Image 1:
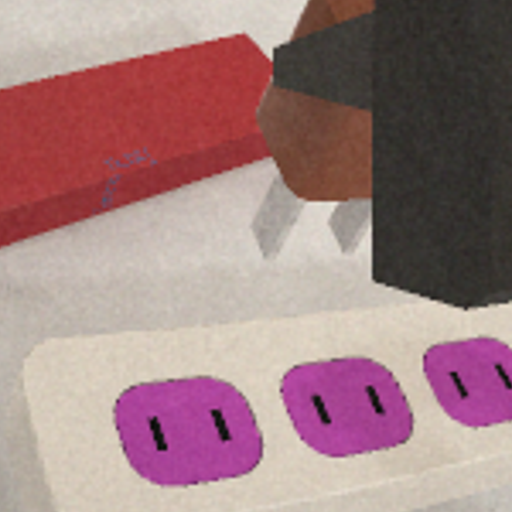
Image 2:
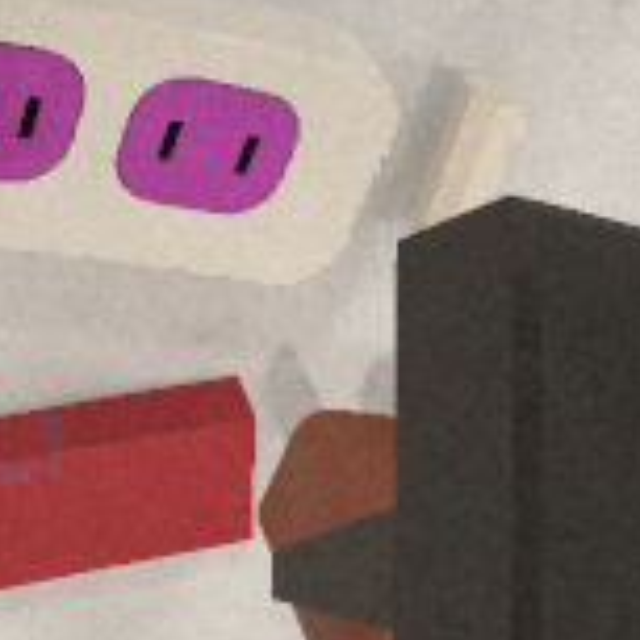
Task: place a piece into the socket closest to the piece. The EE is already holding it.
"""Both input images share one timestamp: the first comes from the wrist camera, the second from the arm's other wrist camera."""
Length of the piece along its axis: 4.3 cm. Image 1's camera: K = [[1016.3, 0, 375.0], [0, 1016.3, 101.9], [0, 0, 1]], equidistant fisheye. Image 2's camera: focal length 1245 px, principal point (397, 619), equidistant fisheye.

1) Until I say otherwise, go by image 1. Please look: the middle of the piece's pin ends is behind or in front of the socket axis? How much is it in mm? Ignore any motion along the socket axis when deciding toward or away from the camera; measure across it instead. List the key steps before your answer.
Image 1: leading end at (301, 241), socket at (189, 429)
Image 2: leading end at (324, 368), socket at (208, 148)
Let g be the gap along the axis, d the offset away from image 1's camera, and s the offset to the right in image 1
s ≈ 0.9 mm
In image 1 it looks 30.9 mm out along the axis: 0.55 g + 0.83 d = 30.9
In image 2 it looks 0.7 mm across the axis (right is positive): -1.0 d - 0.09 s = 0.7
Solving: g = 57.4 mm, d = -0.8 mm
Answer: 0.8 mm in front
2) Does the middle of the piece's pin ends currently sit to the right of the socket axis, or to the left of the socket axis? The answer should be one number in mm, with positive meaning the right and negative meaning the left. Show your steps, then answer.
Leading end at (301, 241), socket at (189, 429)
Gap along the axis ≈ 57.0 mm
Pushed straight in, it lands at (192, 434)
Its miss has a component of 4.7 px to the right
Scale that way ≈ 5.49 px/mm
Offset = 4.7 / 5.49 = 0.9 mm
Answer: 0.9
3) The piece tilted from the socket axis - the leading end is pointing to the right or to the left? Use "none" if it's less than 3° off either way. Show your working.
Leading end at (301, 241)
20 mm back along its center line: (355, 145)
If it were straight, that would be at (355, 145)
The difference has a component of 0.2 px to the left
At about 7.7 px/mm, that's 0.2 / 7.7 = 0.0 mm
Its tail end leans asin(0.0 / 20) = 0° that way
Answer: none
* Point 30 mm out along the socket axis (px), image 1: (239, 340)
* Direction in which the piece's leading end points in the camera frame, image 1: [-0.40, 0.71, 0.58]
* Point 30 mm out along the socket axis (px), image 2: (260, 252)
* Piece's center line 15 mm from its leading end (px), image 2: (365, 452)
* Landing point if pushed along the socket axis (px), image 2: (210, 141)
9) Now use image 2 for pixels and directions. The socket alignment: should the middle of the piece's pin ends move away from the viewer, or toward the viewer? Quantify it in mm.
0.9 mm away
